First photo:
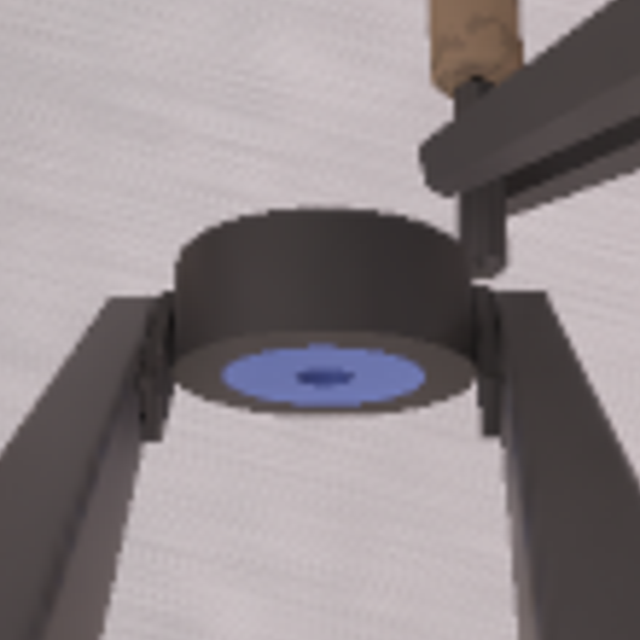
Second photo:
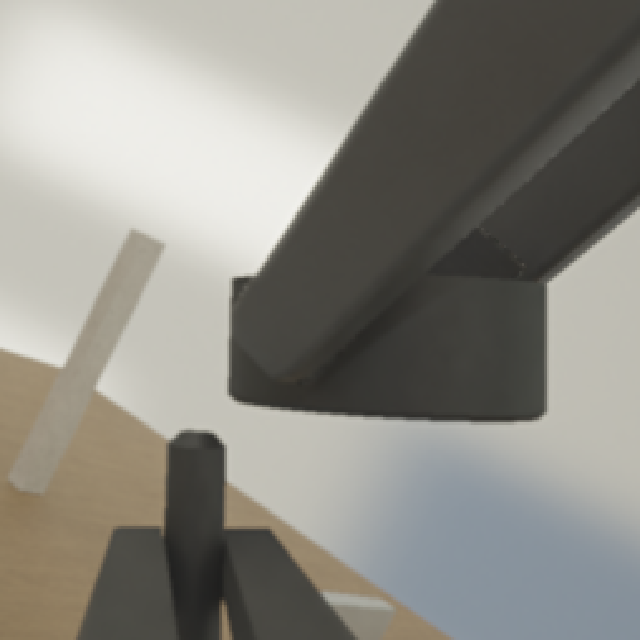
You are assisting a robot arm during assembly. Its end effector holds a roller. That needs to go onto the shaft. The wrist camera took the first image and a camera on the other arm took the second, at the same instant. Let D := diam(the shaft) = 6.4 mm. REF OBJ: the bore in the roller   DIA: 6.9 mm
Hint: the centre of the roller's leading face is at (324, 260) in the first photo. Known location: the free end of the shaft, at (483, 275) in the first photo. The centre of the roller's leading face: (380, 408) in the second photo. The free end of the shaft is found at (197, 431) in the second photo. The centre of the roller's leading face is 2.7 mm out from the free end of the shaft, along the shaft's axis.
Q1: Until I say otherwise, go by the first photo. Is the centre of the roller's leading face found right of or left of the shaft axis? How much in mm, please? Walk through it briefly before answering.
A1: Leading end at (324, 260), shaft at (483, 275)
Gap along the axis ≈ 2.7 mm
Pushed straight on, it lands at (324, 239)
Its miss has a component of 157.9 px left
Scale that way ≈ 8.23 px/mm
Offset = 157.9 / 8.23 = 19.2 mm
Answer: 19.2 mm left
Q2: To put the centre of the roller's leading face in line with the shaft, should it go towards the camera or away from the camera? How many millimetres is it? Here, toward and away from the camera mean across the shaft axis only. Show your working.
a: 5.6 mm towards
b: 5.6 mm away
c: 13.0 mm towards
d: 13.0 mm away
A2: The first photo: leading end at (324, 260), shaft at (483, 275)
The second photo: leading end at (380, 408), shaft at (197, 431)
Let g be the gap along the axis, d the offset away from the first photo's camera, and s the offset to the right in the first photo
s ≈ -19.2 mm
In the first photo it looks -2.3 mm out along the axis: 0.94 g + 0.34 d + 0.02 s = -2.3
In the second photo it looks 20.7 mm across the axis (right is positive): -0.88 d - 0.48 s = 20.7
Solving: g = 2.7 mm, d = -13.0 mm
Answer: d
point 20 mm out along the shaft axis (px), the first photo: (488, 431)
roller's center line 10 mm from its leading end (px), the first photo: (324, 341)
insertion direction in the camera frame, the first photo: [0.01, -0.93, 0.37]
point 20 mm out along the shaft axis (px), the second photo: (203, 242)
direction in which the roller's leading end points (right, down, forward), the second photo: [-0.04, 1.00, -0.08]
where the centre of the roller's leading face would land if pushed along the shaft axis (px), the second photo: (379, 432)
